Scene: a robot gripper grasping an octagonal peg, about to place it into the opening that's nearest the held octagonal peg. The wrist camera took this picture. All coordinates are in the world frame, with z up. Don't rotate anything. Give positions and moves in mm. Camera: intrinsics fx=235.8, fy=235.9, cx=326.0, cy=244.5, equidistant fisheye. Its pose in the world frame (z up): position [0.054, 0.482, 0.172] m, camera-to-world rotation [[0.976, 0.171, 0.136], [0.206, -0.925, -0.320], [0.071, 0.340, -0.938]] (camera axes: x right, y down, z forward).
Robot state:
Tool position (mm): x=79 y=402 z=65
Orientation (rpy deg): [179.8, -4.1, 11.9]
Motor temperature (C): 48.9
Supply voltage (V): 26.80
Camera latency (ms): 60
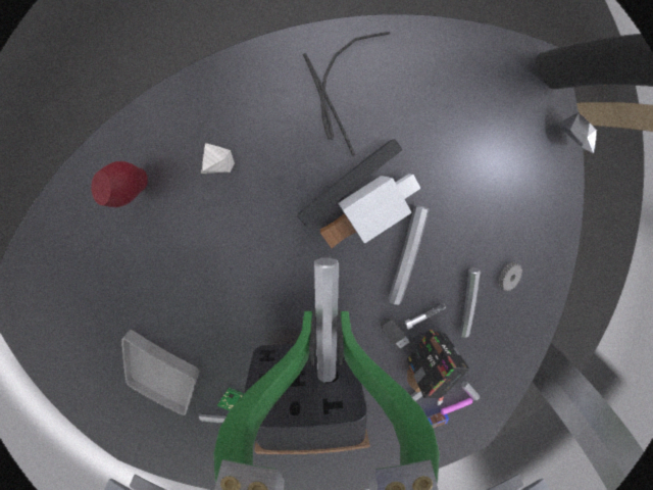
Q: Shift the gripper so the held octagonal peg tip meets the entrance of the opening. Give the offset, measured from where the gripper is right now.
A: x=3 y=-1 z=-1
